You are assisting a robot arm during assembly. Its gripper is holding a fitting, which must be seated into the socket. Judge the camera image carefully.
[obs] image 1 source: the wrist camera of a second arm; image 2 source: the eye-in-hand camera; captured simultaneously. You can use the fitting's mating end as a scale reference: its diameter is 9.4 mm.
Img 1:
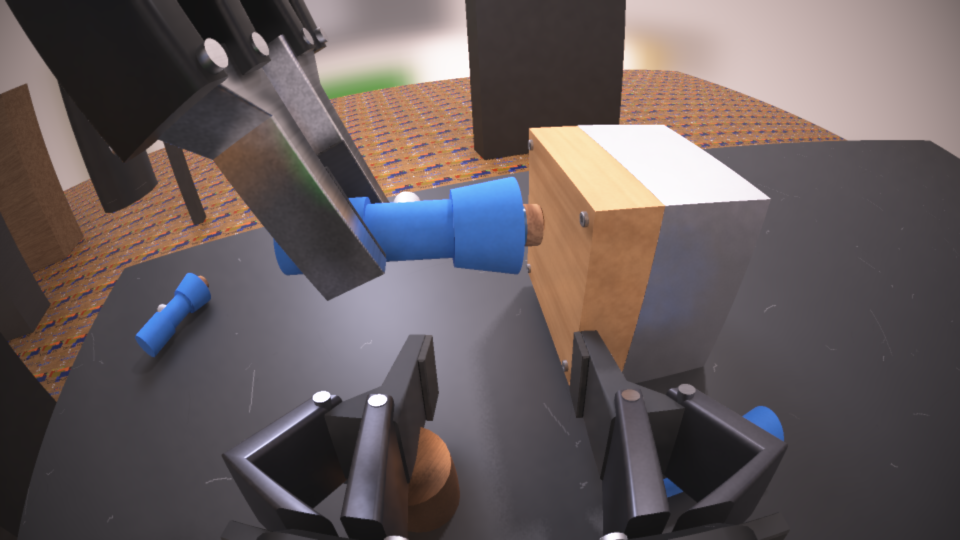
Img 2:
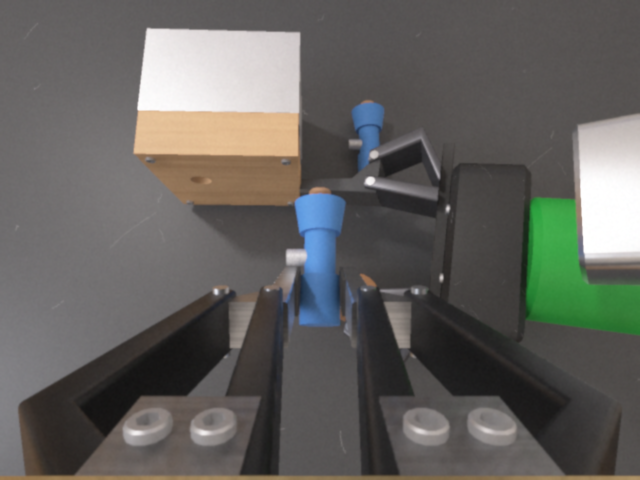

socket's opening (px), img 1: [541, 219]
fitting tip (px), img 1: [538, 224]
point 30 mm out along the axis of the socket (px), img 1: [466, 227]
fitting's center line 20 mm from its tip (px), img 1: [448, 228]
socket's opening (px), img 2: [201, 180]
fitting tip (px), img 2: [320, 191]
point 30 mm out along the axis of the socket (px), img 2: [197, 236]
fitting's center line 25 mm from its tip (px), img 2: [320, 247]
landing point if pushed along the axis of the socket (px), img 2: [320, 152]
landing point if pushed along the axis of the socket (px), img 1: [612, 217]
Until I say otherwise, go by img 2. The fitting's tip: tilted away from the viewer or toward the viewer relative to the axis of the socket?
away
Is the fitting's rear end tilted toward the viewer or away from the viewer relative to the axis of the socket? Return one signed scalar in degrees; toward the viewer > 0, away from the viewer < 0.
4
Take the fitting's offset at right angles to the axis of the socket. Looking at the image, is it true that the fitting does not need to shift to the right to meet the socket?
Yes
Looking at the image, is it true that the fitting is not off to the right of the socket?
No
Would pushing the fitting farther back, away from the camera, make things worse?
No
